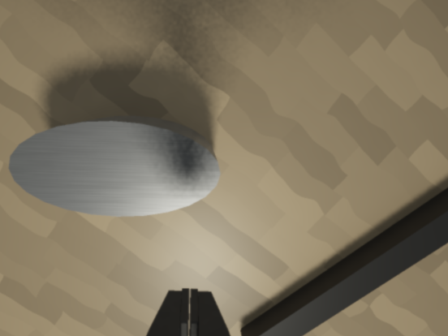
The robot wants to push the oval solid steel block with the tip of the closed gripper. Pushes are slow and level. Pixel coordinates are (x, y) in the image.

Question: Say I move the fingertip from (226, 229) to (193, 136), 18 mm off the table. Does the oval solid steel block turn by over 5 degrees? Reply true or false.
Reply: true
